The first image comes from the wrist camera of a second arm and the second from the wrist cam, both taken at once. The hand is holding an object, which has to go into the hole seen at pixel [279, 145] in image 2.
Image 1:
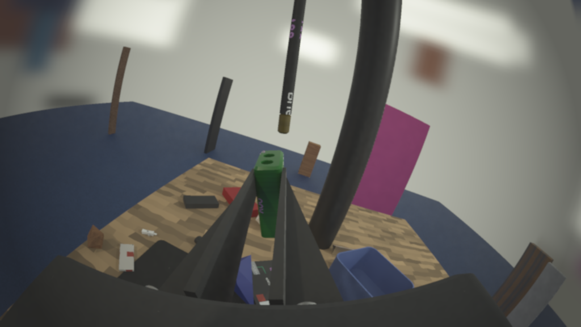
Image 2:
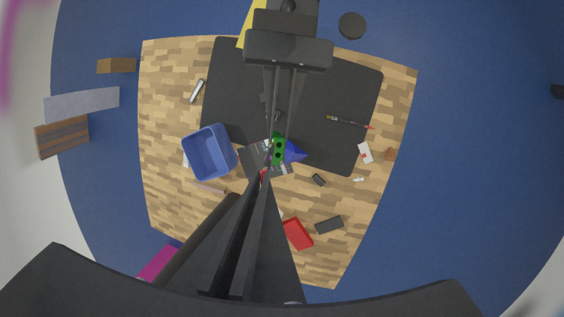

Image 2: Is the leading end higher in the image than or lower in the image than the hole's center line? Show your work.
Leading end at [272, 144], hole at [279, 145]
Gap along the axis ≈ 19.7 mm
Pushed straight in, it lands at [270, 141]
Its miss has a component of 4.1 px toward the top of the picture
Scale that way ≈ 0.74 px/mm
Offset = 4.1 / 0.74 = 5.5 mm
Answer: higher
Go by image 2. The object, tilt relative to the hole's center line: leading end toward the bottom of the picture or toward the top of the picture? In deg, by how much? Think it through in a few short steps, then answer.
Leading end at [272, 144]
50 mm back along its center line: [269, 156]
If it were straight, that would be at [276, 156]
The difference has a component of 0.5 px toward the top of the picture
At about 0.98 px/mm, that's 0.5 / 0.98 = 0.5 mm
Its rear end leans asin(0.5 / 50) = 1° that way, so its leading end points toward the bottom of the picture
Answer: 1° down
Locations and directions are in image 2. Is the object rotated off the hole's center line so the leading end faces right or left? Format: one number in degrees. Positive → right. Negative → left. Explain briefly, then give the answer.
Leading end at [272, 144]
50 mm back along its center line: [269, 156]
If it were straight, that would be at [276, 156]
The difference has a component of 7.6 px left
At about 1.02 px/mm, that's 7.6 / 1.02 = 7.5 mm
Its rear end leans asin(7.5 / 50) = 9° that way, so its leading end points right
Answer: +9
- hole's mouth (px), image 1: [267, 161]
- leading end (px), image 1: [283, 132]
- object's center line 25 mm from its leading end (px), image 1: [288, 91]
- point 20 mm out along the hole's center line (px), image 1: [265, 131]
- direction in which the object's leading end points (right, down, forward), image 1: [-0.12, 0.94, 0.33]
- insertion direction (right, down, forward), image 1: [0.03, 0.94, 0.34]
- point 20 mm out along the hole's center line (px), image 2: [281, 149]
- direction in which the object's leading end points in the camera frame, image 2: [0.02, -0.29, 0.96]
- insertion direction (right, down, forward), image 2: [-0.13, -0.29, 0.95]
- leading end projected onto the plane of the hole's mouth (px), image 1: [284, 163]
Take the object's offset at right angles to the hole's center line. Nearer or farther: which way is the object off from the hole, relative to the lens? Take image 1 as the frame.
Nearer
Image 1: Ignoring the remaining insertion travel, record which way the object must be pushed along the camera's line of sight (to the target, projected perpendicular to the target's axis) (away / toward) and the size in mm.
Away, 5.2 mm
